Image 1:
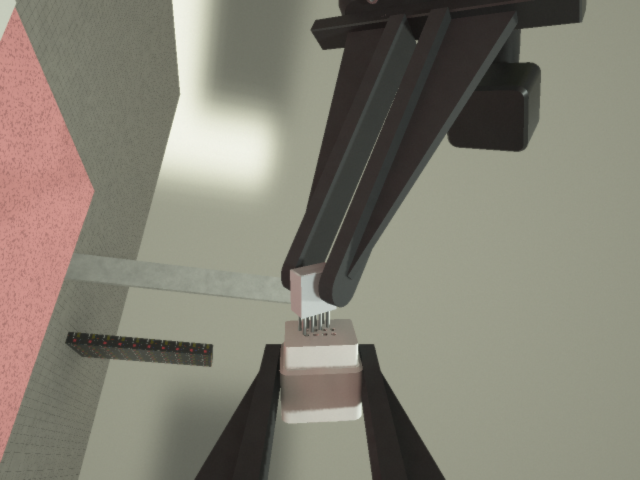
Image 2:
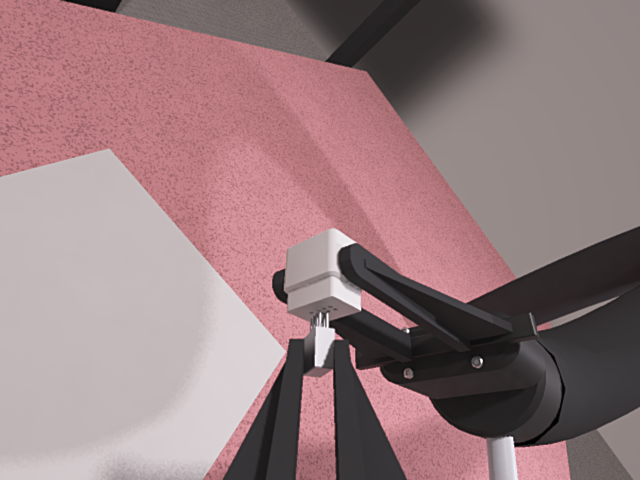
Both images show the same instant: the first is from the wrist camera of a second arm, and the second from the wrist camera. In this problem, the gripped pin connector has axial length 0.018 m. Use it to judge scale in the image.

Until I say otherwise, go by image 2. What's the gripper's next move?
Roll the gripped pin connector 28 deg clockwise, as seen from its rear end. Shift the gripped pin connector 1.3 mm right and 1.0 mm to the near side. Then guide it straight in.
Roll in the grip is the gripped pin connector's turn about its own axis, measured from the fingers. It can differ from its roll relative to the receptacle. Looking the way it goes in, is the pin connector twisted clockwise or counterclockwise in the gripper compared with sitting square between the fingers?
It's twisted clockwise in the gripper.
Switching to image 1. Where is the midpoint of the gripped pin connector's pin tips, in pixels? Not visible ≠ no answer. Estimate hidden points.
(313,328)
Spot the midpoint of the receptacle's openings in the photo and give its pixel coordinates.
(319,332)
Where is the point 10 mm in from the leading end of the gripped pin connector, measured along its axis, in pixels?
(313,296)
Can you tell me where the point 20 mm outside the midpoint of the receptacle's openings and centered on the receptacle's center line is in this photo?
(319,265)
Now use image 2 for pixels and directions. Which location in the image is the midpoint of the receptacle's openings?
(323,311)
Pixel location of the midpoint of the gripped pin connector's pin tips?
(319,315)
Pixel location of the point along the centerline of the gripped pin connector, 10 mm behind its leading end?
(318,346)
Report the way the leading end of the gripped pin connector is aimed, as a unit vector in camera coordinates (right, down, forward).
[0.02, -0.84, 0.54]
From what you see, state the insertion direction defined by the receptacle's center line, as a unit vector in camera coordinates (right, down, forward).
[0.02, -0.84, 0.54]
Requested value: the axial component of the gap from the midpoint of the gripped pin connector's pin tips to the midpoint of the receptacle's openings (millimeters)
1.1
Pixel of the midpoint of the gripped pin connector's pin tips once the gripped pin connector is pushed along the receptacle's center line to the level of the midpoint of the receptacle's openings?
(319,312)
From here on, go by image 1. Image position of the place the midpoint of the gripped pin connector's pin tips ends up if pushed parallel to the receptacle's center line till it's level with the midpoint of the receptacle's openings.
(313,332)
